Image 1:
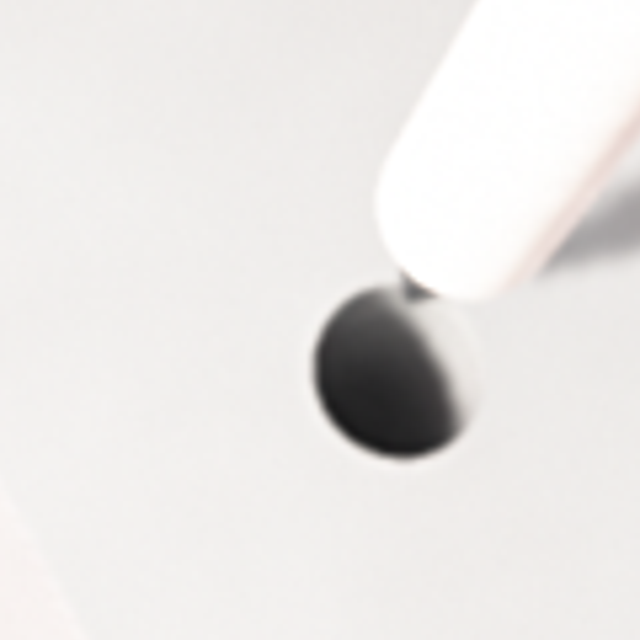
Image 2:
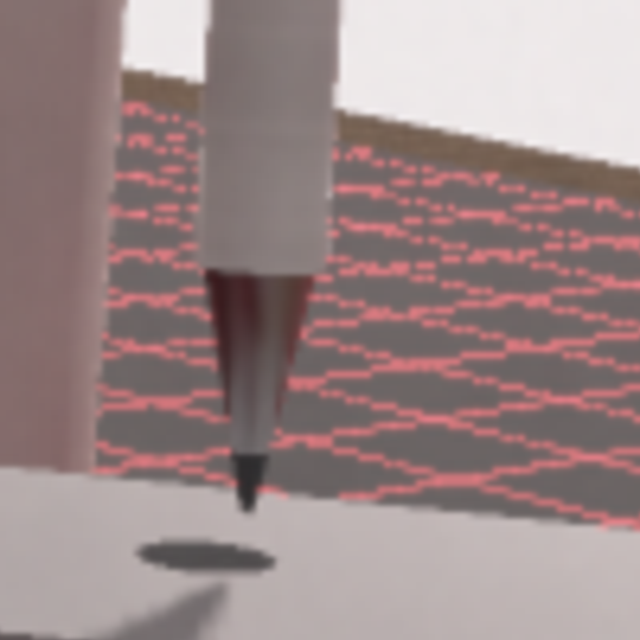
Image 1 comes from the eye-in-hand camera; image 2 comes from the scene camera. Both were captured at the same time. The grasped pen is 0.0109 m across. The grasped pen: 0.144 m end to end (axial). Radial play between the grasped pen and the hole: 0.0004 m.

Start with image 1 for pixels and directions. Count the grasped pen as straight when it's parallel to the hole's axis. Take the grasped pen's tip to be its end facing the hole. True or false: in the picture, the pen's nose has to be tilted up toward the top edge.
False
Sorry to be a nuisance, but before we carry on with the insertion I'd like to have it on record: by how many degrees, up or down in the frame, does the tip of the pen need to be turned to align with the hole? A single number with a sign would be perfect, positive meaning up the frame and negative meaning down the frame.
-3°
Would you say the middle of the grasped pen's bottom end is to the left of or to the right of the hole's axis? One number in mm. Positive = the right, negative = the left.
-0.1
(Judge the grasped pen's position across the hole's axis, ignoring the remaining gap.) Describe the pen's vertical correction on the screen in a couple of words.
Move it down
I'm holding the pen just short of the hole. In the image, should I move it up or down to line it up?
down
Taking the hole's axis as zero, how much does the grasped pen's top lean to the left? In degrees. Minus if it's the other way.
2
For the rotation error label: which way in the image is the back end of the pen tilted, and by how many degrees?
Left, 2°
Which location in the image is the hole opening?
[398, 372]
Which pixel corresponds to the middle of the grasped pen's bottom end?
[411, 294]
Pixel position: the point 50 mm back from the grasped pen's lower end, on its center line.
[580, 44]
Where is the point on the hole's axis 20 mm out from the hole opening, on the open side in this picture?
[468, 278]
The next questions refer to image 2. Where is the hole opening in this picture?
[206, 557]
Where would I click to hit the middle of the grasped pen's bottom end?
[246, 512]
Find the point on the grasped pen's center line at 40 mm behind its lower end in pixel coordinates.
[273, 29]
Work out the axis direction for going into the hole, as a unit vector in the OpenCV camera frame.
[-0.06, 0.98, 0.20]
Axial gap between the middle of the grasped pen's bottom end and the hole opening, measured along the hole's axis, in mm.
4.5 mm
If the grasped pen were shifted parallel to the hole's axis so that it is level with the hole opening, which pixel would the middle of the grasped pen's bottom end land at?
[243, 566]
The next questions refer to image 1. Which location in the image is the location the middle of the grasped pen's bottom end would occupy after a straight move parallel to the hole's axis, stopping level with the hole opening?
[397, 315]
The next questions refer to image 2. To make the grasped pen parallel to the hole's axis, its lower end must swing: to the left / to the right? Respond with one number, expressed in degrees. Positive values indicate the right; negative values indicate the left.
-1
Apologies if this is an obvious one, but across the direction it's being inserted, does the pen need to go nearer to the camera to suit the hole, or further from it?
further
